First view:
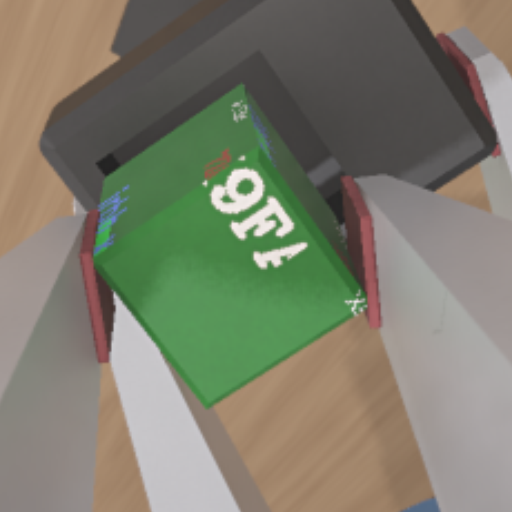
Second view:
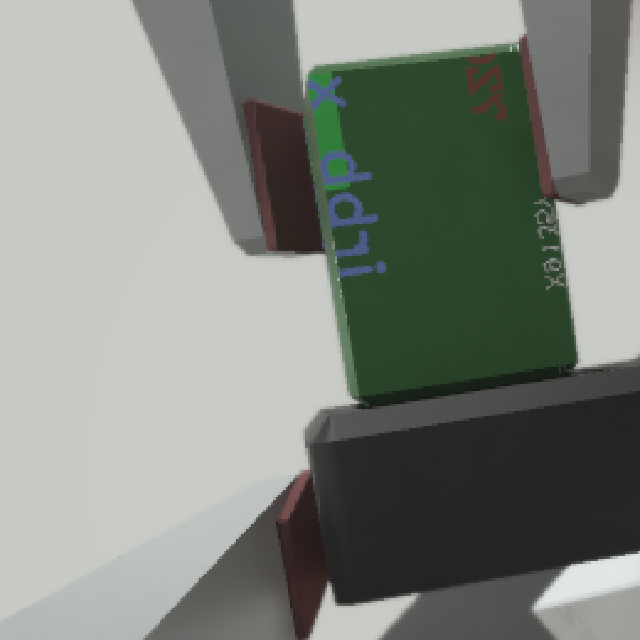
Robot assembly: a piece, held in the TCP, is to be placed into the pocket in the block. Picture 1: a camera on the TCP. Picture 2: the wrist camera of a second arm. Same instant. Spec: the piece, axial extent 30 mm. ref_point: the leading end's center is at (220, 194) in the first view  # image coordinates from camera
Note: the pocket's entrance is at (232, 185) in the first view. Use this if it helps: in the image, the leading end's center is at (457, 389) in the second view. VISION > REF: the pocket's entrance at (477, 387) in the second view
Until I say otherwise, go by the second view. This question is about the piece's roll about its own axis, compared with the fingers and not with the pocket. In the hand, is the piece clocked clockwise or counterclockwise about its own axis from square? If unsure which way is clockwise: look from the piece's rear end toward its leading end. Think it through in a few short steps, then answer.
Across its leading end, its midline runs from (364, 404) to (549, 374)
Square in the fingers, that would run from (372, 401) to (547, 376)
So it's rolled about 28° counterclockwise
So: counterclockwise
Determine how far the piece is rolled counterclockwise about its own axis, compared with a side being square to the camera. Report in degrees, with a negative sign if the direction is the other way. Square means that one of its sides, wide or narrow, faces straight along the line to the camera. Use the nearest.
+7
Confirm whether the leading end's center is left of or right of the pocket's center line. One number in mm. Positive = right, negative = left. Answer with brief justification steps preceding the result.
Leading end at (457, 389), pocket at (477, 387)
Gap along the axis ≈ 0.2 mm
Pushed straight in, it lands at (458, 390)
Its miss has a component of 19.2 px left
Scale that way ≈ 10.37 px/mm
Offset = 19.2 / 10.37 = 1.9 mm
So: -1.9
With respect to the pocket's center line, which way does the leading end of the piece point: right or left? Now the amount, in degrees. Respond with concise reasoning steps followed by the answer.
Leading end at (457, 389)
20 mm back along its center line: (424, 180)
If it were straight, that would be at (424, 180)
The difference has a component of 0.0 px right
At about 10.54 px/mm, that's 0.0 / 10.54 = 0.0 mm
Its rear end leans asin(0.0 / 20) = 0° that way
So: 0 degrees
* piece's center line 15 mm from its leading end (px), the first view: (225, 235)
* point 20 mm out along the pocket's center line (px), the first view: (242, 241)
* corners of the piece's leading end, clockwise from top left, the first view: (115, 177), (239, 91), (323, 211), (201, 291)
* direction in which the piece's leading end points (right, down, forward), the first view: [0.00, -0.32, 0.95]
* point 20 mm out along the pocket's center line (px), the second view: (444, 179)
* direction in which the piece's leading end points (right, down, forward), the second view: [0.15, 0.98, 0.09]
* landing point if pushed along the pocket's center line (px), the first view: (220, 194)
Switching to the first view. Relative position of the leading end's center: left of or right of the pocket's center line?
left
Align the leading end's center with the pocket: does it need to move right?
yes
